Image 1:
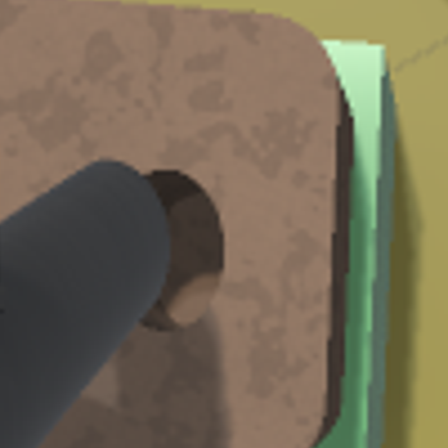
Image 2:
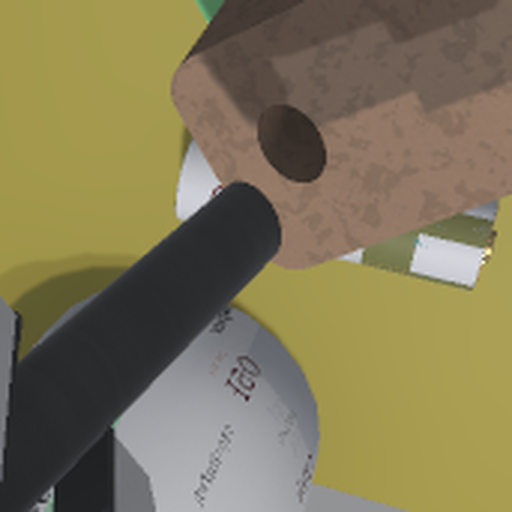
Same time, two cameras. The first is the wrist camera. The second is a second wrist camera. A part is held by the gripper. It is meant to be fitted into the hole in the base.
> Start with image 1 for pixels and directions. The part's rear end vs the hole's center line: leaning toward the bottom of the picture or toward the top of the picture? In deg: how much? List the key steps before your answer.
Tip at (112, 243)
30 mm back along its center line: (29, 319)
If it were straight, that would be at (29, 218)
The difference has a component of 100.7 px toward the bottom of the picture
At about 16.62 px/mm, that's 100.7 / 16.62 = 6.1 mm
Its rear end leans asin(6.1 / 30) = 12° that way, so its tip points toward the top of the picture
So: 12° down

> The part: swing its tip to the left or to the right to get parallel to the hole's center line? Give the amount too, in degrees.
1° left
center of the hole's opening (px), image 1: (165, 250)
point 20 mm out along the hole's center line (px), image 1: (129, 238)
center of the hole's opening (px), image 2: (291, 144)
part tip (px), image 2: (250, 221)
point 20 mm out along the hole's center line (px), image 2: (260, 206)
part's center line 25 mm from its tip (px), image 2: (183, 284)
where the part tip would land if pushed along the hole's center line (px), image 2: (291, 140)
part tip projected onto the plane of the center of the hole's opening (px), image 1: (160, 257)

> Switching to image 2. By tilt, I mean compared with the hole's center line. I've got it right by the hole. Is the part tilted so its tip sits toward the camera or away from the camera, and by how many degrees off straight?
Tip away from the camera, 7°

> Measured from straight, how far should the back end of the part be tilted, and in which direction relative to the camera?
7°, away from the camera
